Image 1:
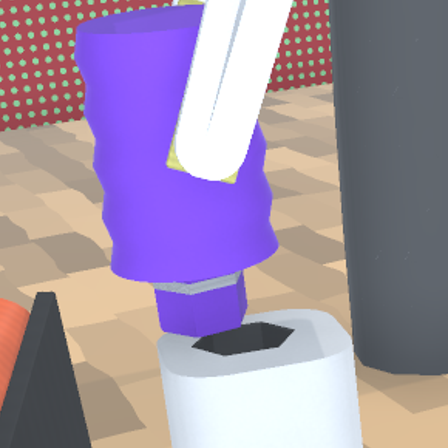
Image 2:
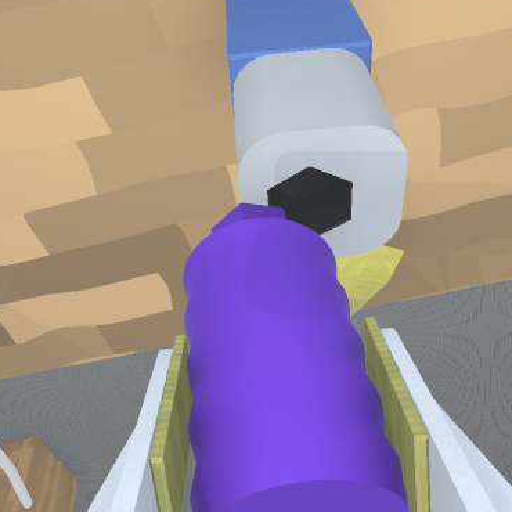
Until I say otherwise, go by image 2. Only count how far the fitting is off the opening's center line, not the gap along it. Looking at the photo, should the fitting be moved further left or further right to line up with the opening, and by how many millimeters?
Further right, 14.0 mm
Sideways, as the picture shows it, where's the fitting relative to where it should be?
Too far left
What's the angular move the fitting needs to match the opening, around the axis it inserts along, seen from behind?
11 degrees clockwise
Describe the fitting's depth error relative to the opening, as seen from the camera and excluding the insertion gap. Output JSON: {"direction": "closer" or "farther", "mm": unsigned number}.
{"direction": "farther", "mm": 4.9}
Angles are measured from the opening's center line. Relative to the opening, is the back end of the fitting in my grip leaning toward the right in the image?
Yes
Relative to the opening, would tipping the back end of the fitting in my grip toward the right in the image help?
No
